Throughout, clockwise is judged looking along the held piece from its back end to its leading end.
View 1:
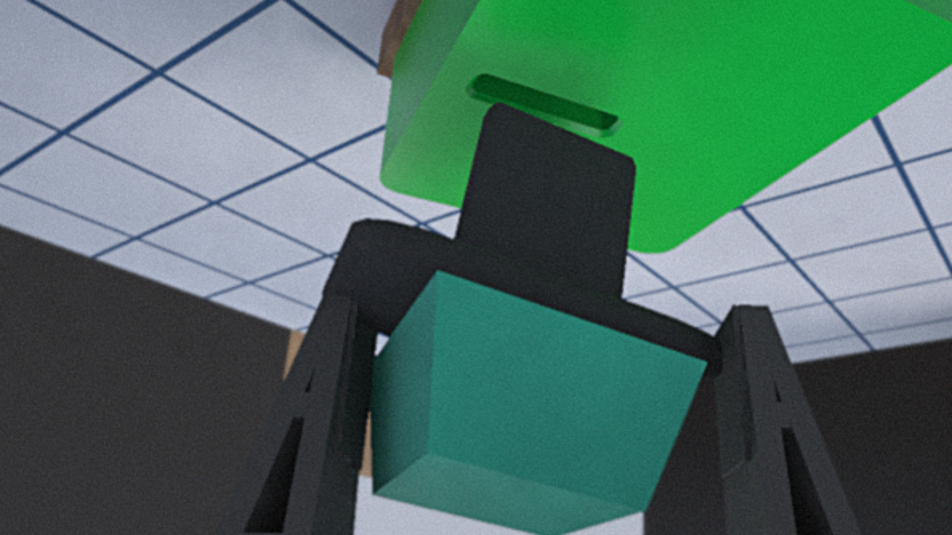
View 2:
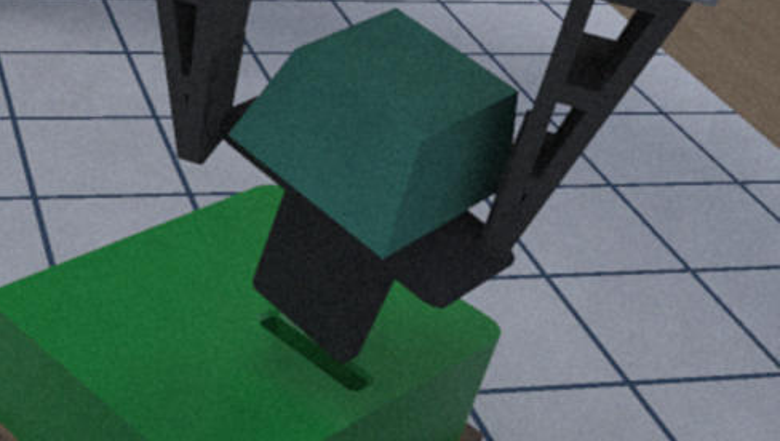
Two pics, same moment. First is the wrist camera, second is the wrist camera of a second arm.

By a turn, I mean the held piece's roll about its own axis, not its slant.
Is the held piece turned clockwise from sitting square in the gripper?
yes
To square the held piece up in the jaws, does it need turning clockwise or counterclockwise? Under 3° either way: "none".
counterclockwise
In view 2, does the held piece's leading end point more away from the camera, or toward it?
away
